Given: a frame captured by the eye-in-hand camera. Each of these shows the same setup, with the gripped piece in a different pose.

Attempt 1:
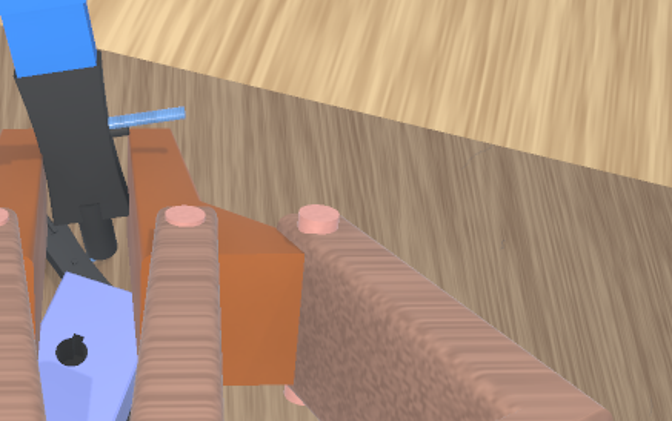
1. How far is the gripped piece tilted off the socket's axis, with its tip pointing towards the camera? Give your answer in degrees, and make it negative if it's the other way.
14

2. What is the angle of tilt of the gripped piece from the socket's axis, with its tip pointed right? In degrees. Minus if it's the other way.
10

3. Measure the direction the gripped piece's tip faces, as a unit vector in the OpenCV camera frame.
[0.17, 0.79, 0.59]

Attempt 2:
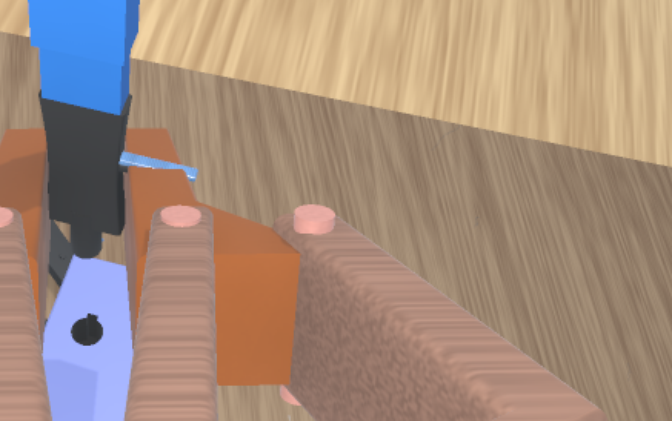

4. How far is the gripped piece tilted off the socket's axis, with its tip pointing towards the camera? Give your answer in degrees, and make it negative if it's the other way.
0

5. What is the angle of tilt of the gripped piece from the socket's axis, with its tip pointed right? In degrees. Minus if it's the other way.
0

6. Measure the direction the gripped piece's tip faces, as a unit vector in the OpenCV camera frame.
[-0.02, 0.64, 0.76]

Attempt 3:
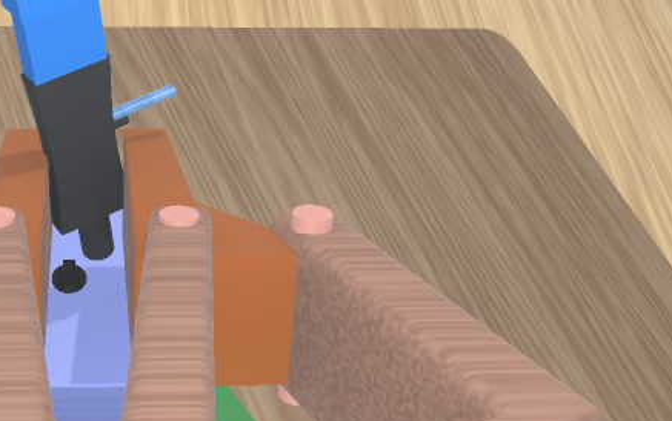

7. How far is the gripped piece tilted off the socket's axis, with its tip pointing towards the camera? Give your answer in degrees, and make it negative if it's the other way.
12

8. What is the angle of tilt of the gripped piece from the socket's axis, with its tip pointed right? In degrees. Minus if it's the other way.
8

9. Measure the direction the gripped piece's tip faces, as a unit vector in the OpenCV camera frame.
[0.12, 0.78, 0.61]

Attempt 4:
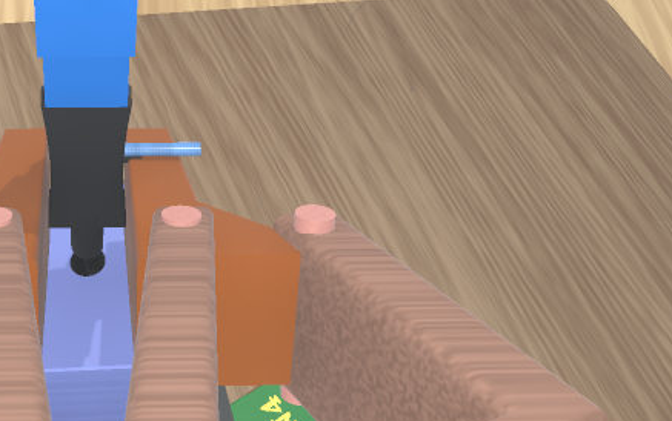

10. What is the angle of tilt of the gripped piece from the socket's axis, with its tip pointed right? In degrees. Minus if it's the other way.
-7

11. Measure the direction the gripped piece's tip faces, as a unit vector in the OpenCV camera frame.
[-0.02, 0.64, 0.77]

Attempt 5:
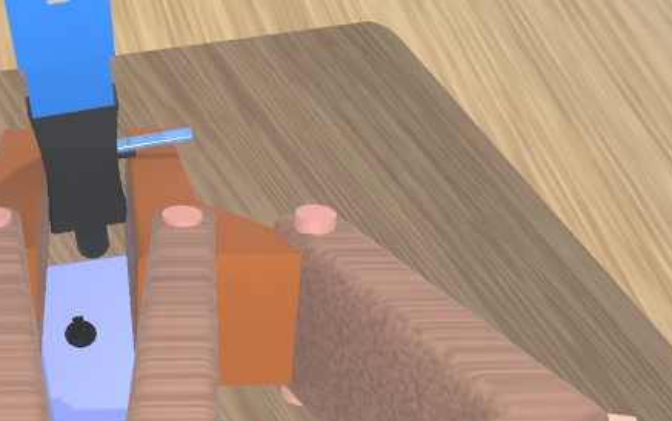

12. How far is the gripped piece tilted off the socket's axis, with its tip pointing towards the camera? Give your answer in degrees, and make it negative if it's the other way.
-1

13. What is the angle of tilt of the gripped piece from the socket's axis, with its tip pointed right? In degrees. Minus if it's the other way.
5

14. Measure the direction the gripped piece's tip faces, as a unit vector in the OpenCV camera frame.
[0.07, 0.62, 0.78]

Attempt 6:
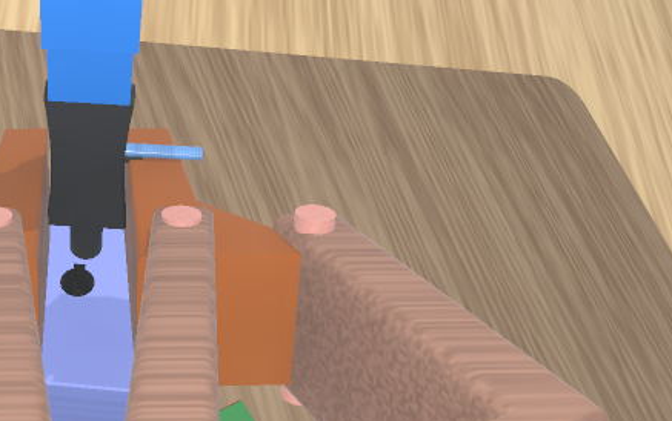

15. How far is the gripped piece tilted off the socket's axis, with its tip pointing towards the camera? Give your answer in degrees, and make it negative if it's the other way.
1

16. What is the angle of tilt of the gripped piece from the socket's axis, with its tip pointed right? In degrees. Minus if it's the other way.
-1

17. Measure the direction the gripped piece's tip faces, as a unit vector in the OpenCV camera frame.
[-0.04, 0.66, 0.75]

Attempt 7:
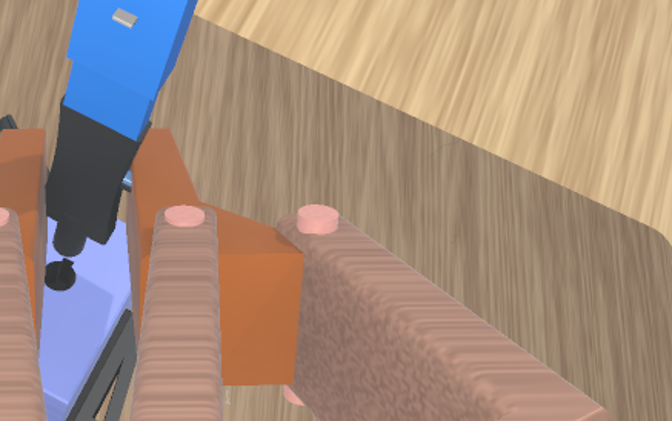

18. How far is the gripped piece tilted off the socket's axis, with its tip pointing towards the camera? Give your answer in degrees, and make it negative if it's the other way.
0

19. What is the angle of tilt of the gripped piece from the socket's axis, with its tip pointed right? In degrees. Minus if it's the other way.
0

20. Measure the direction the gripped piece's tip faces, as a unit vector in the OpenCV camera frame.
[-0.18, 0.57, 0.80]

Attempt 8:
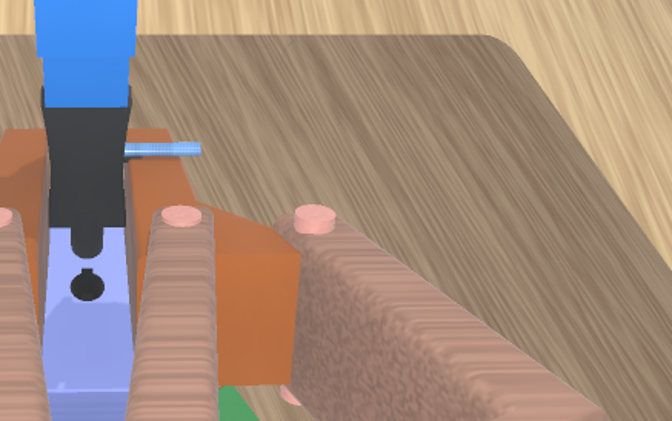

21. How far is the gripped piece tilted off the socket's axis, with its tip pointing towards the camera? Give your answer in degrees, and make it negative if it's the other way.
0

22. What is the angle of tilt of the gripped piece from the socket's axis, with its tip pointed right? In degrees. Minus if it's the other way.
0

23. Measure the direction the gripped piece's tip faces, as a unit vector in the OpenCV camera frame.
[-0.02, 0.64, 0.77]
